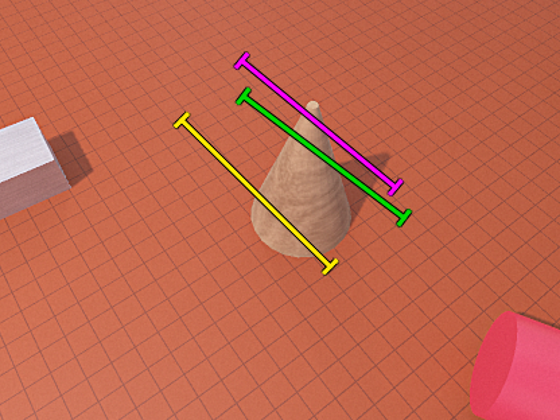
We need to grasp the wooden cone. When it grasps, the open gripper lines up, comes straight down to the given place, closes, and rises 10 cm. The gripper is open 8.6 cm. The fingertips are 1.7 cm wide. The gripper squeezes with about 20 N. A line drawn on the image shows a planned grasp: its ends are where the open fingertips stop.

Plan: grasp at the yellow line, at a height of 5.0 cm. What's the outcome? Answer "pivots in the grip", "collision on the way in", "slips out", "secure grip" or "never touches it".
never touches it
